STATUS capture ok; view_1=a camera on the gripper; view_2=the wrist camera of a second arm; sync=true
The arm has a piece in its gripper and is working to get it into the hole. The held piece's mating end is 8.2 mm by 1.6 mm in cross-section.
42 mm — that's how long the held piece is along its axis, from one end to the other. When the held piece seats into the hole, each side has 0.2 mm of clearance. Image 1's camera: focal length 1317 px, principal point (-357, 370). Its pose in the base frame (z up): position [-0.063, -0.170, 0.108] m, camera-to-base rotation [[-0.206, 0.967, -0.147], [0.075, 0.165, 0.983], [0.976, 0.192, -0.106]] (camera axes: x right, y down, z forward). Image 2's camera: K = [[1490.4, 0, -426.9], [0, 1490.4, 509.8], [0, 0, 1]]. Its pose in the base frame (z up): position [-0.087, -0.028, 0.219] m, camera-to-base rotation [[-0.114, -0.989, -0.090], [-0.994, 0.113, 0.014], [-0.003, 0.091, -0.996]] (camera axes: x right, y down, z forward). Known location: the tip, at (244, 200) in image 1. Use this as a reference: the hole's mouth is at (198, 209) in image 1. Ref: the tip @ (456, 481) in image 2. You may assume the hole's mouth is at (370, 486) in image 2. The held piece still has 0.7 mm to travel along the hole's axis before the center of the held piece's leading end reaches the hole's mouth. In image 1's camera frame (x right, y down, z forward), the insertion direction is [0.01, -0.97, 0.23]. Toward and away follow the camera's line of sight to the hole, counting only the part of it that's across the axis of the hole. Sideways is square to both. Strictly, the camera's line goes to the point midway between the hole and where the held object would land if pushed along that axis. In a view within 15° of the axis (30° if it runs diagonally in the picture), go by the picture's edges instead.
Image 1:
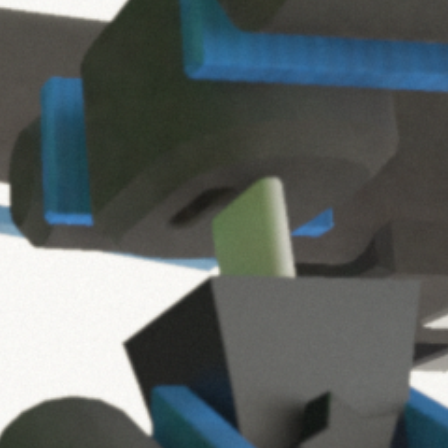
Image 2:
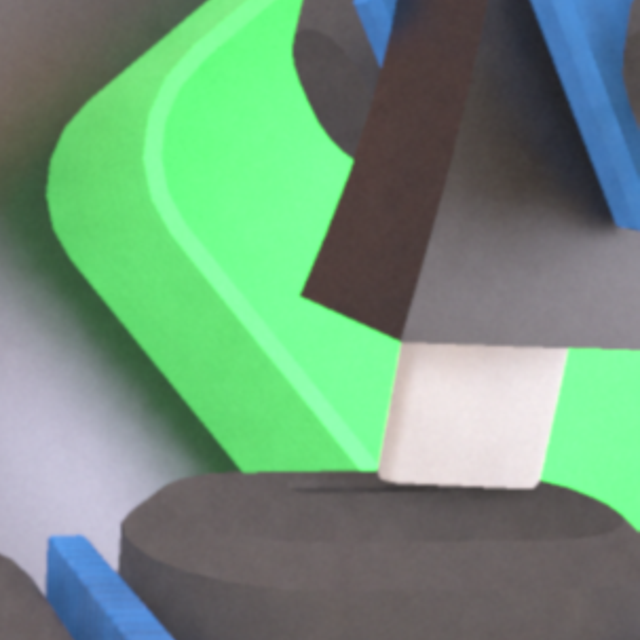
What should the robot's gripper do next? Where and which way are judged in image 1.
Tilt the piece's rear end 3° to the far side, pivoting on its tip. Move the piece 3 mm left and 3 mm to the far side. Then slide it straight in.
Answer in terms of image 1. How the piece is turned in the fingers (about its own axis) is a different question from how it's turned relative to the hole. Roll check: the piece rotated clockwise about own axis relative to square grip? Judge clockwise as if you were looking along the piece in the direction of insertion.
Yes
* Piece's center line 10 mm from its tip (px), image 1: (262, 330)
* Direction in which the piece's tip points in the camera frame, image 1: [0.01, -0.96, 0.29]
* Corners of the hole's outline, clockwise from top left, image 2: (285, 482), (441, 480), (457, 489), (298, 492)
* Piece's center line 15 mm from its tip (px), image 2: (512, 201)
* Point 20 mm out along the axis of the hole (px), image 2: (414, 116)
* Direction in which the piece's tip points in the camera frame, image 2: [-0.02, 0.95, 0.30]
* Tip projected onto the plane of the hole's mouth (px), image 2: (454, 493)
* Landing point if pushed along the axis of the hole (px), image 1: (243, 191)
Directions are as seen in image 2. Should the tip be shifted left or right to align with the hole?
Left
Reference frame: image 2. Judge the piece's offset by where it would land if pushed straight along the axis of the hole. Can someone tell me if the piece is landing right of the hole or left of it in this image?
It's landing right of it.
